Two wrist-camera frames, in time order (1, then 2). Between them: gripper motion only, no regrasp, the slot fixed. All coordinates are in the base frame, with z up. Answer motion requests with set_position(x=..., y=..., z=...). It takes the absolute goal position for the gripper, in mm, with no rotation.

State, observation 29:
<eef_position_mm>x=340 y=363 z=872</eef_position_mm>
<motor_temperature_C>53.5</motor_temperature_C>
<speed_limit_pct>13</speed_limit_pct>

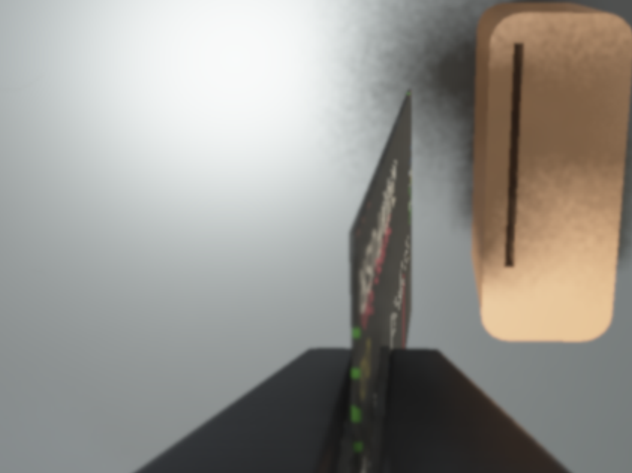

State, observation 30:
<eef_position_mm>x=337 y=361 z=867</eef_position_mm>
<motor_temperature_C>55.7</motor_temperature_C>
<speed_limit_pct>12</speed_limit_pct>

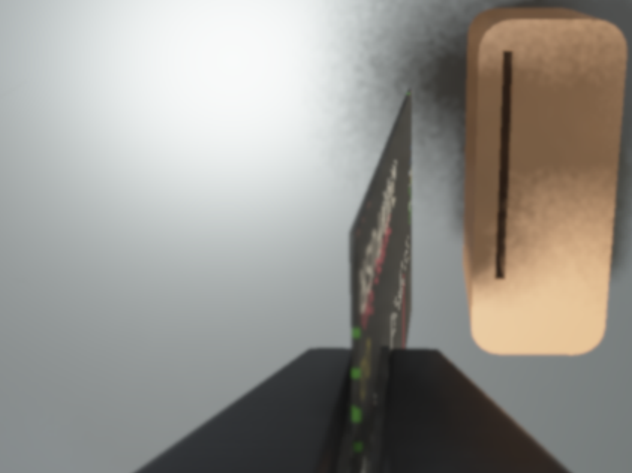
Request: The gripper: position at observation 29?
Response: x=340 y=363 z=872
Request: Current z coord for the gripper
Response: 867
